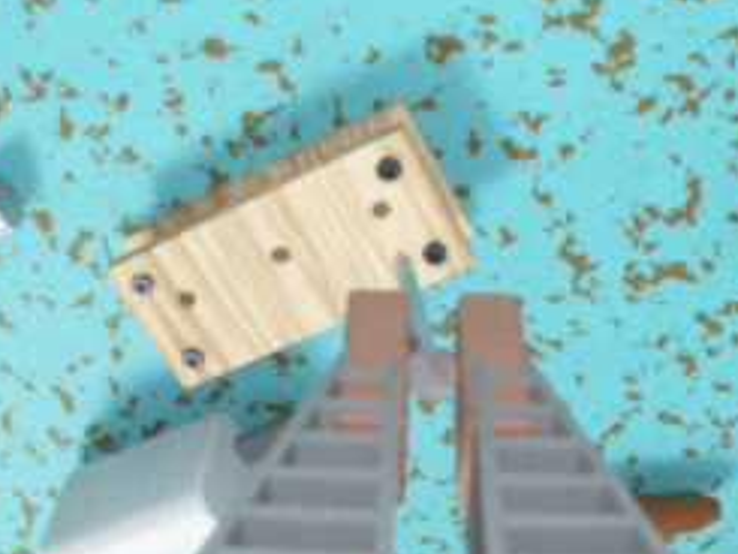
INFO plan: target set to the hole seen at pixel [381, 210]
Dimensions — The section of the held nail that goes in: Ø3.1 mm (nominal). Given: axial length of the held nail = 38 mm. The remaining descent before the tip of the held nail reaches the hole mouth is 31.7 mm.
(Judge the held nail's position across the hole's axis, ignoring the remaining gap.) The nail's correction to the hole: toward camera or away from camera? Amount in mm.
Away from camera, 8.4 mm.

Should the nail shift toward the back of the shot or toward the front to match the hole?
Toward the back

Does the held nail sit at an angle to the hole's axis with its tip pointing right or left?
Left

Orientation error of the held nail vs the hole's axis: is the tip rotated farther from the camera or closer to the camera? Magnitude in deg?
5° farther

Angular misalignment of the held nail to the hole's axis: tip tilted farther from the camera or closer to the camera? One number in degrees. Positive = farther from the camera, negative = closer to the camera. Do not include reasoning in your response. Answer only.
+5

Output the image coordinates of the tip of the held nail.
[399, 250]

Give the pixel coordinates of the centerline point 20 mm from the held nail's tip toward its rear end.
[413, 308]

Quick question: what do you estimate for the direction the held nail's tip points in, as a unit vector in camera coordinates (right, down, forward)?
[-0.06, -0.41, 0.91]

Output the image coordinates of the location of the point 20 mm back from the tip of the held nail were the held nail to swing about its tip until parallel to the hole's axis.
[396, 319]

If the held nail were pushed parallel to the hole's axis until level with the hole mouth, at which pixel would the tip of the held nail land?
[401, 168]

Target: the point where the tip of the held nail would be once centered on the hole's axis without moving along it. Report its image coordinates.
[374, 298]
